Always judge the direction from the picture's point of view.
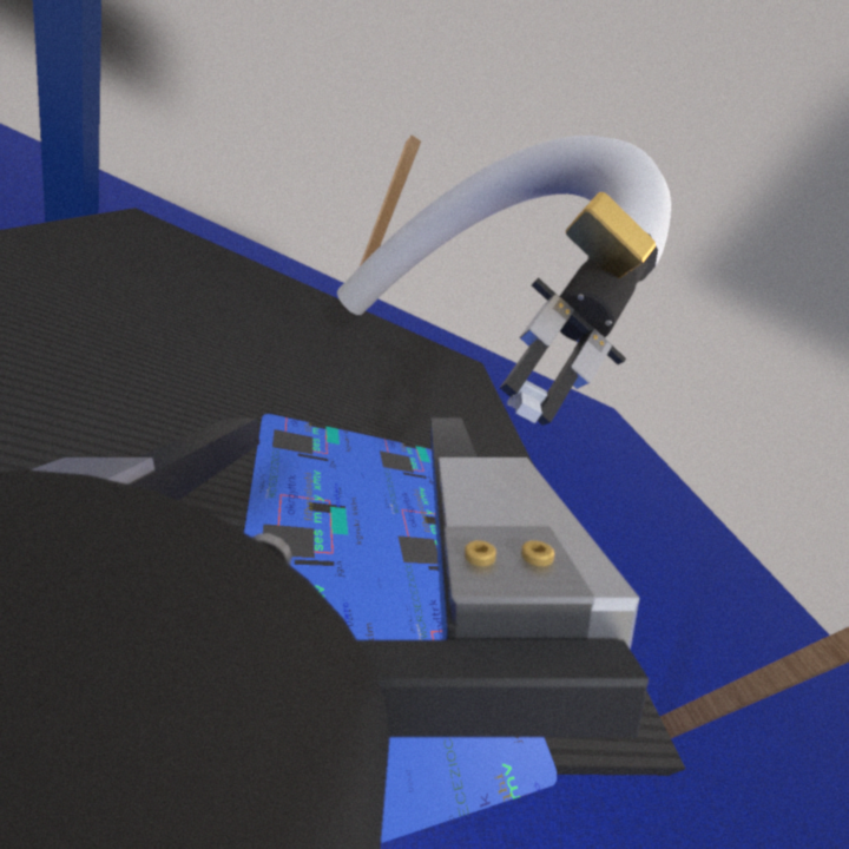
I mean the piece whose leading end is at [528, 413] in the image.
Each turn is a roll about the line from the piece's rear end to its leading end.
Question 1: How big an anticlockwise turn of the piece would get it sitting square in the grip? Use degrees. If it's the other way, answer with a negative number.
-13
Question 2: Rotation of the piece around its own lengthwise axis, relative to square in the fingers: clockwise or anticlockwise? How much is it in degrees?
13 degrees anticlockwise
